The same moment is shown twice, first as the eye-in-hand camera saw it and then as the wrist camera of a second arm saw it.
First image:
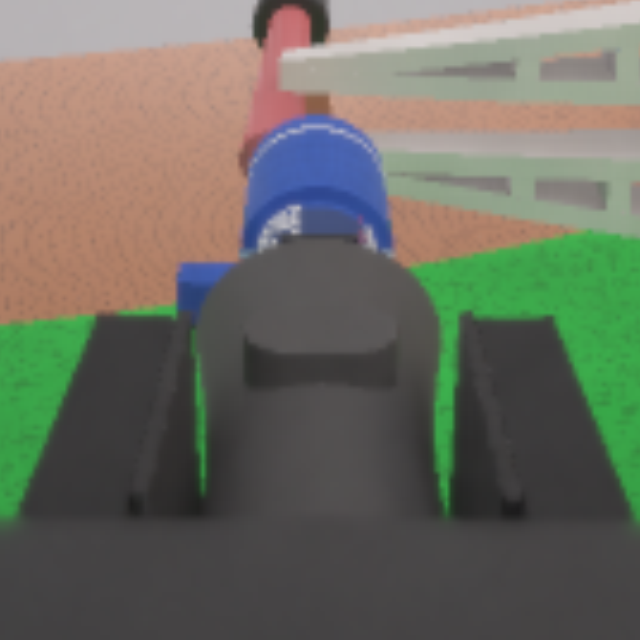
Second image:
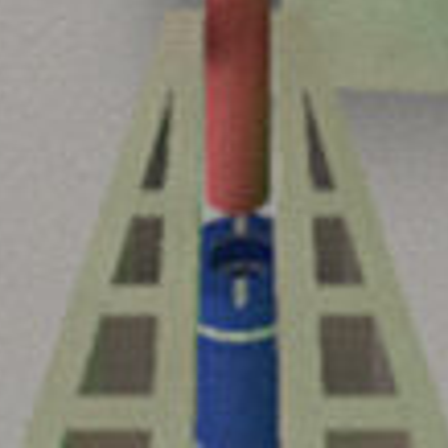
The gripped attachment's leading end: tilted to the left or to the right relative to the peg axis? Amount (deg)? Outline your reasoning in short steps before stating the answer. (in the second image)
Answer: Leading end at (241, 255)
10 mm back along its center line: (248, 348)
If it were straight, that would be at (241, 347)
The difference has a component of 7.4 px to the right
At about 10.42 px/mm, that's 7.4 / 10.42 = 0.7 mm
Its tail end leans asin(0.7 / 10) = 4° that way, so its leading end points to the left
Final answer: 4 deg left

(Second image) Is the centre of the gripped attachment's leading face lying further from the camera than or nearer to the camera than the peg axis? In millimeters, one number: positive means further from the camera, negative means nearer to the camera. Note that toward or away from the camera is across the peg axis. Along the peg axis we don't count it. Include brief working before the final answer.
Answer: The second image: leading end at (241, 255), peg at (238, 194)
The first image: leading end at (316, 175), peg at (270, 161)
Let g be the gap along the axis, d the offset away from the second image's camera, and s the offset to the right in the second image
s ≈ 0.3 mm
In the second image it looks 5.3 mm out along the axis: 0.81 g - 0.58 d = 5.3
In the first image it looks 4.6 mm across the axis (right is positive): -0.99 d + 0.14 s = 4.6
Solving: g = 3.2 mm, d = -4.6 mm
Final answer: -4.6
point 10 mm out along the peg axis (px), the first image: (265, 197)
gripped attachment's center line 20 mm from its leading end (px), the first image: (317, 274)
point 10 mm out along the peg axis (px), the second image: (238, 284)
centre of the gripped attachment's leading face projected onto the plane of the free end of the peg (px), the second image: (241, 225)
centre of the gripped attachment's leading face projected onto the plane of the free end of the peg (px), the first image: (316, 164)

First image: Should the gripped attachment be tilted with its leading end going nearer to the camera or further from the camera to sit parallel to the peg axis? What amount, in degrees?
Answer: 4 deg further

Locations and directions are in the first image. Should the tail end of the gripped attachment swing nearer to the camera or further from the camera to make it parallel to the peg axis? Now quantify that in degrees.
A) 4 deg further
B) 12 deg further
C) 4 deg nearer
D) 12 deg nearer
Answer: C
